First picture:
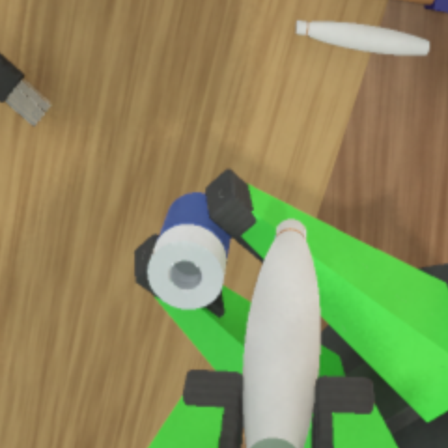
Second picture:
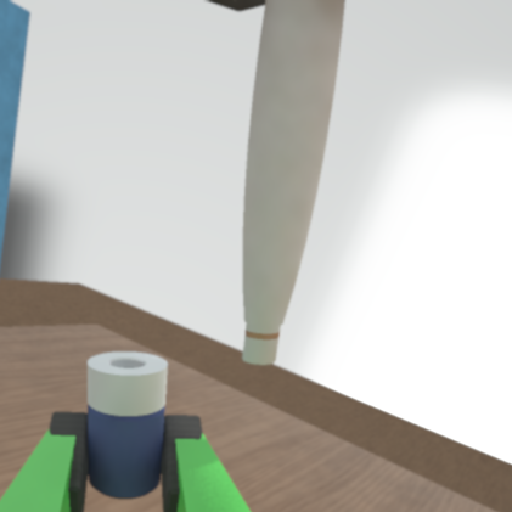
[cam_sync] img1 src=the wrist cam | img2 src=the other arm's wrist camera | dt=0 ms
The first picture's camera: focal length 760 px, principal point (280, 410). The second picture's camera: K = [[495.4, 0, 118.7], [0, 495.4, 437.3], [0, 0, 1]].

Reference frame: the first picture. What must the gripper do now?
Move the held component 1.72 cm to the left and 1.31 cm further from the camera. Then guide it straight in.
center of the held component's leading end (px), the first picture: (291, 233)
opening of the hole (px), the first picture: (185, 276)
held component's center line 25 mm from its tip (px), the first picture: (285, 304)
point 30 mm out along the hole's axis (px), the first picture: (160, 367)
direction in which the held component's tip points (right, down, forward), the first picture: [0.04, -0.60, 0.80]
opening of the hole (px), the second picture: (127, 362)
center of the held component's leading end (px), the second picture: (258, 360)
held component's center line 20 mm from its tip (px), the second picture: (276, 224)
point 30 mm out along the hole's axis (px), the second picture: (132, 164)
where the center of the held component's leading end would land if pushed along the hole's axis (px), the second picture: (256, 375)
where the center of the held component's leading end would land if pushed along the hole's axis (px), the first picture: (291, 226)
